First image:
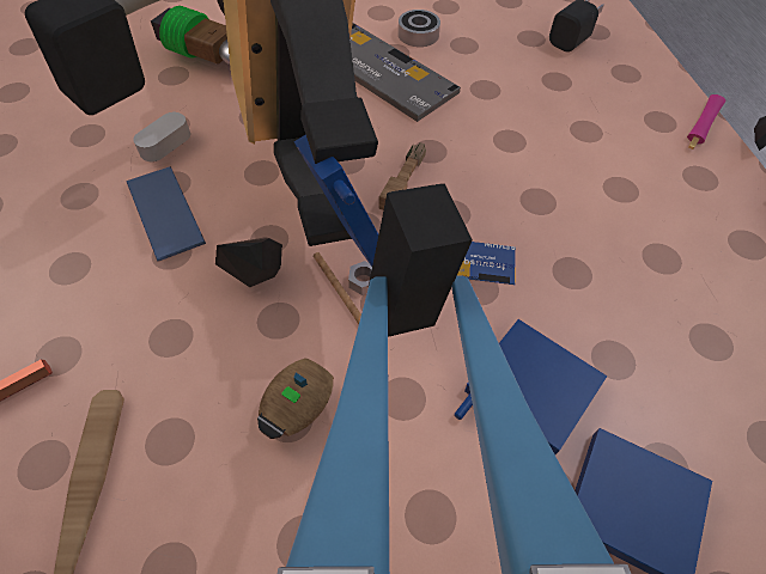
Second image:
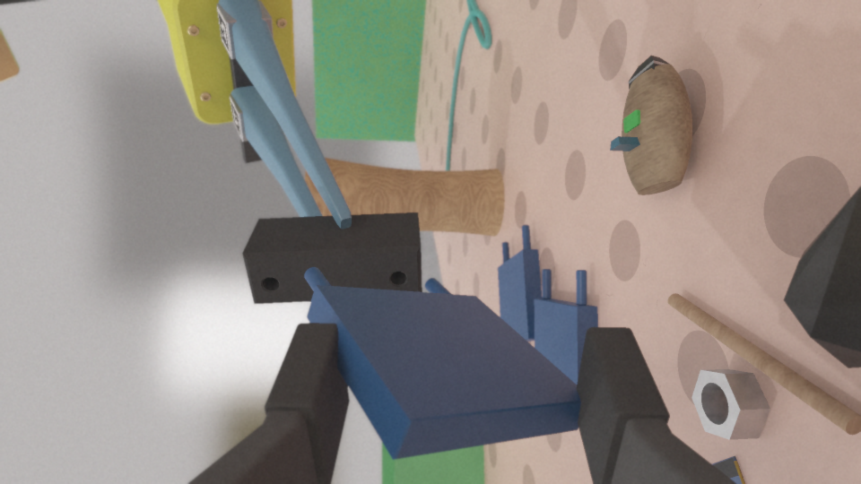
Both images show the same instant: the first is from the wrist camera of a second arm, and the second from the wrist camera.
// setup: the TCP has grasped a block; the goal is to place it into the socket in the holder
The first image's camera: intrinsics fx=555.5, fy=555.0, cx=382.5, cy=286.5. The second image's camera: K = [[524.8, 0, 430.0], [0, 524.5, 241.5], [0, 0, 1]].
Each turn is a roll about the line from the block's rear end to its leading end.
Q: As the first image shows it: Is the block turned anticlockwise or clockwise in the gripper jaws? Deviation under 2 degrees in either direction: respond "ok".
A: Anticlockwise

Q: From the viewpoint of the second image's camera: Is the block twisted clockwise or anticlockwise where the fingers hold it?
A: Clockwise

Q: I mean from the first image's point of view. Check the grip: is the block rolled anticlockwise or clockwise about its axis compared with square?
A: Anticlockwise

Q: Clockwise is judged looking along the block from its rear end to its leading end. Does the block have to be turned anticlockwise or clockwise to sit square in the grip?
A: Anticlockwise
